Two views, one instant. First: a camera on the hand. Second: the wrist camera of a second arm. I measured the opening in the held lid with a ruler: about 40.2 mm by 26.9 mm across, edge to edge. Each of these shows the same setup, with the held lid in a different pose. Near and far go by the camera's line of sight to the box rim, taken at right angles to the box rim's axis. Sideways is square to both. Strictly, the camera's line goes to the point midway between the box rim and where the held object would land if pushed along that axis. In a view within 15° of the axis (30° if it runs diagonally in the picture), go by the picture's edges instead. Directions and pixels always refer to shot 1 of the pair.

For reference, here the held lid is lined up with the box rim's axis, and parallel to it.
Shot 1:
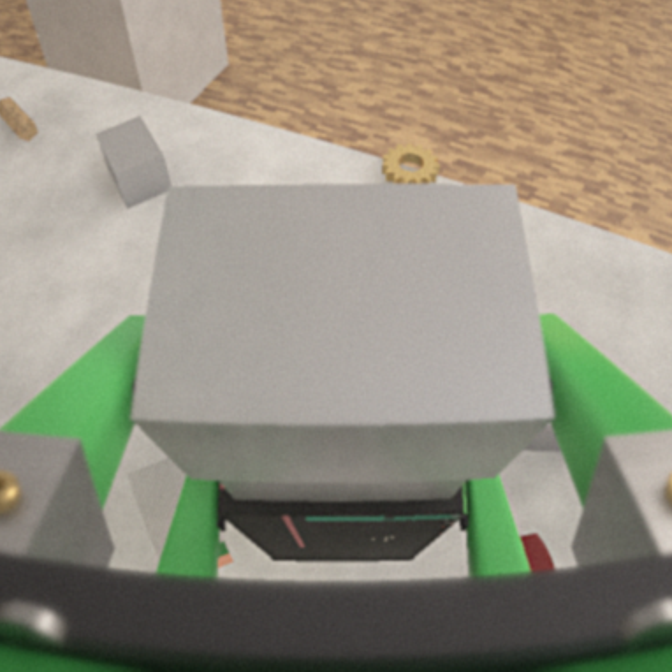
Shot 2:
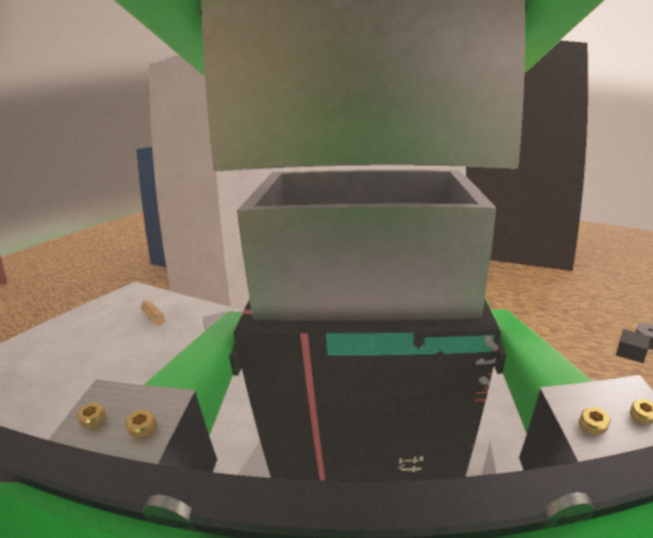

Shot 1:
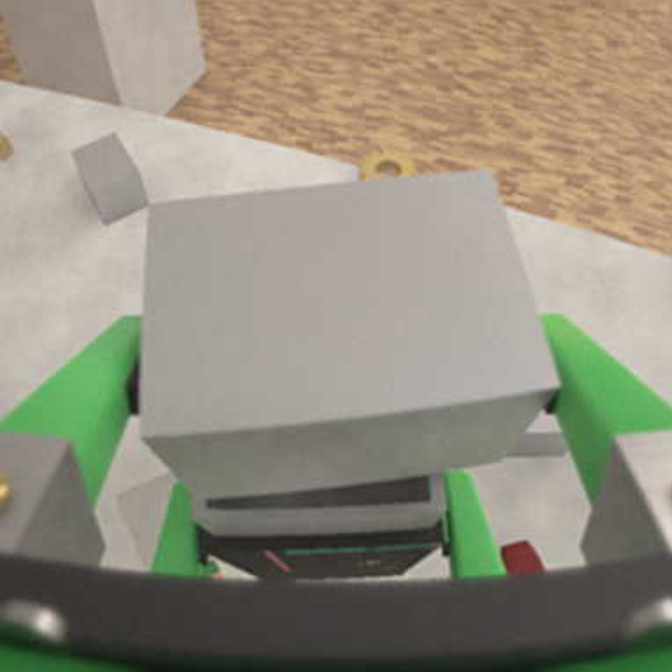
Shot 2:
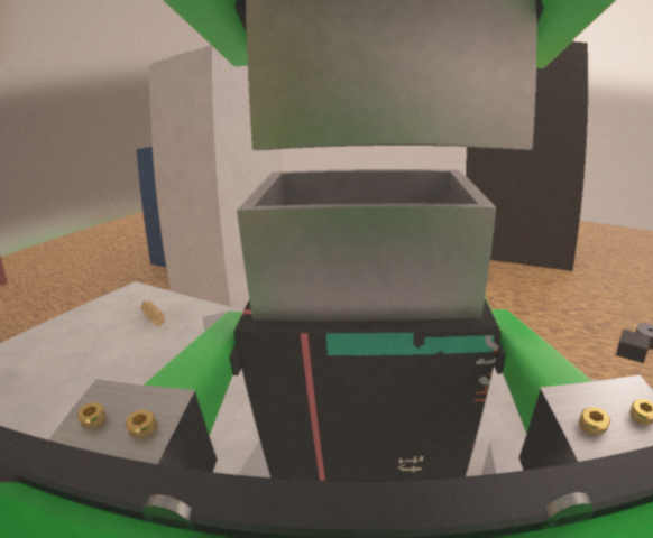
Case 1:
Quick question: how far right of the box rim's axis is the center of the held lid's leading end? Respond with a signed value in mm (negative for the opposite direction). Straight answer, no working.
4.0
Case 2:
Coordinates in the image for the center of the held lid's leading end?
(338, 388)
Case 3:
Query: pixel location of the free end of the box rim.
(315, 437)

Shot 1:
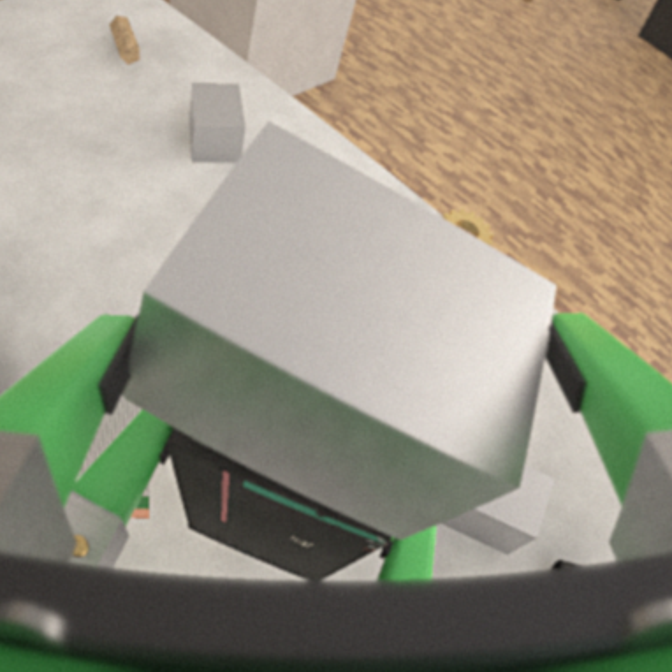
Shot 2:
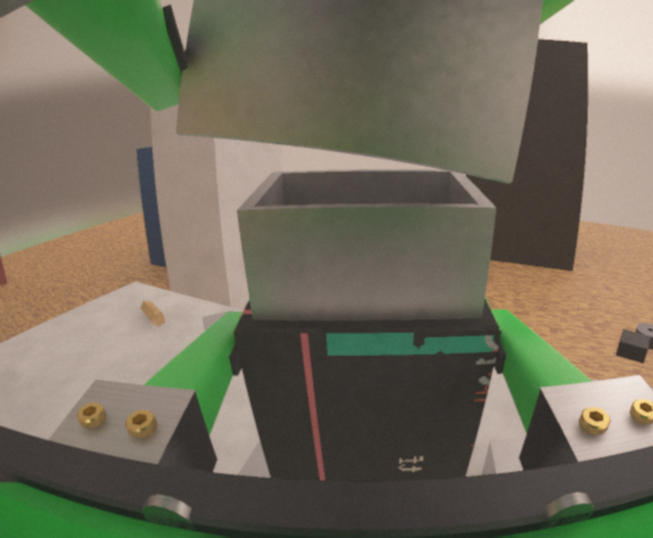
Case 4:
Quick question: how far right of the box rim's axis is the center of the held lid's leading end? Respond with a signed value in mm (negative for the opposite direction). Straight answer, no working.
-3.1
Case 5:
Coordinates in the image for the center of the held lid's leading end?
(302, 388)
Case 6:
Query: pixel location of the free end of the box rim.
(327, 382)

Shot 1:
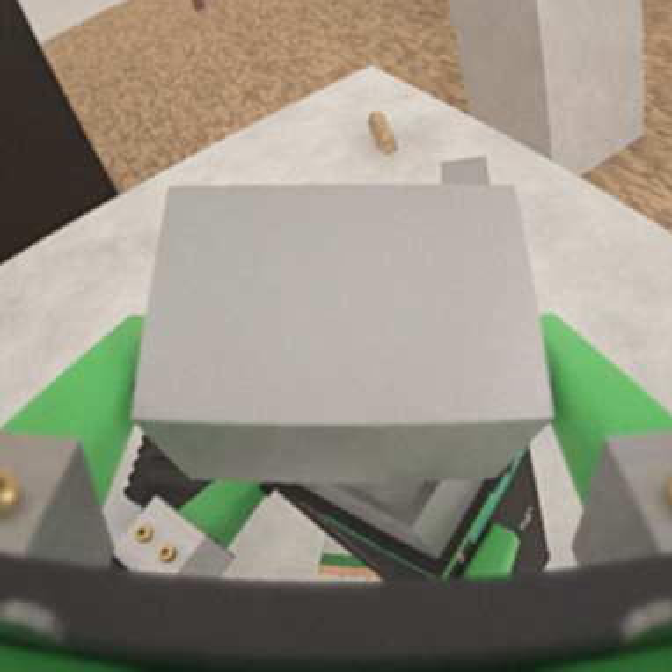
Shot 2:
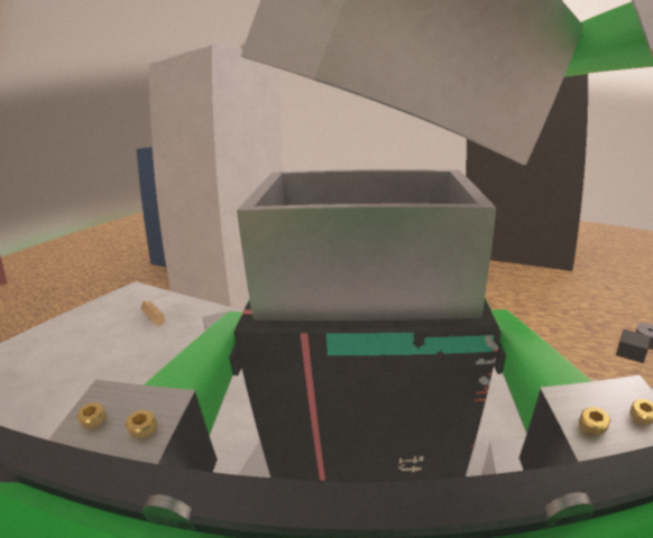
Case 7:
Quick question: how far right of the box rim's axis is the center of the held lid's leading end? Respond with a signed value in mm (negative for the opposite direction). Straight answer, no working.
0.8
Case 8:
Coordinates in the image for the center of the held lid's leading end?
(342, 385)
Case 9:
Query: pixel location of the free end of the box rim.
(355, 412)

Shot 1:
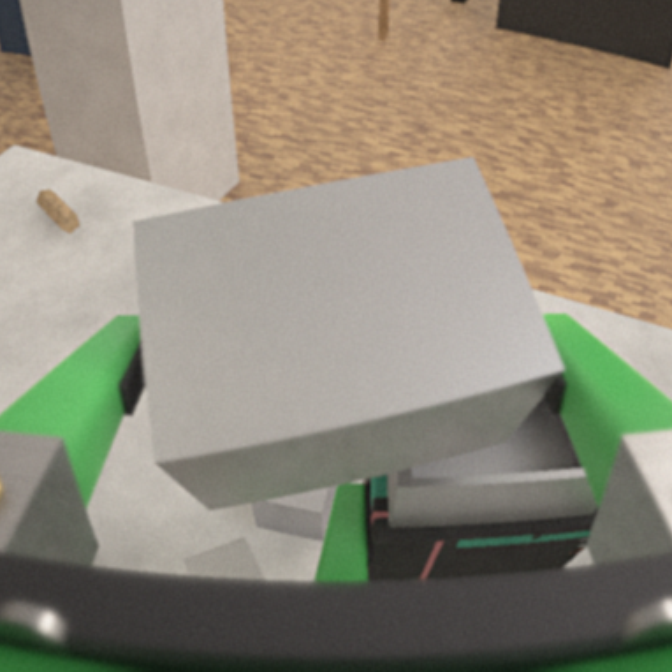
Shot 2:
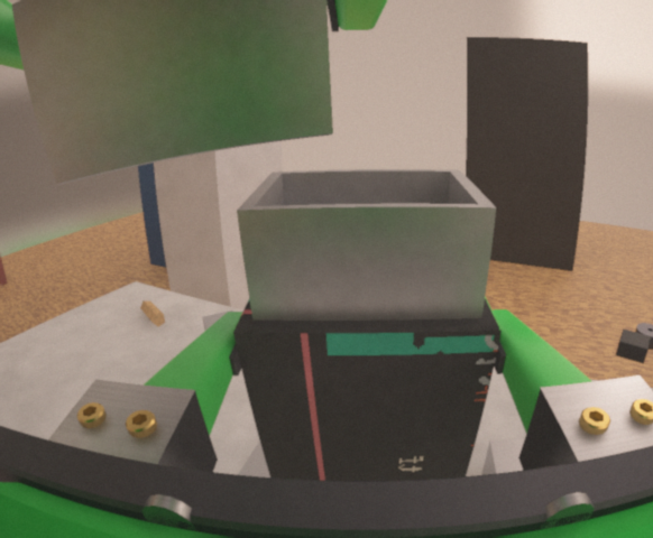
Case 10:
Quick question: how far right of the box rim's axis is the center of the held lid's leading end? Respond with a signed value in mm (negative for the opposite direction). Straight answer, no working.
-27.6
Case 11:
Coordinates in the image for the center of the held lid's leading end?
(336, 385)
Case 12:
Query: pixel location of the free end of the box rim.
(508, 412)
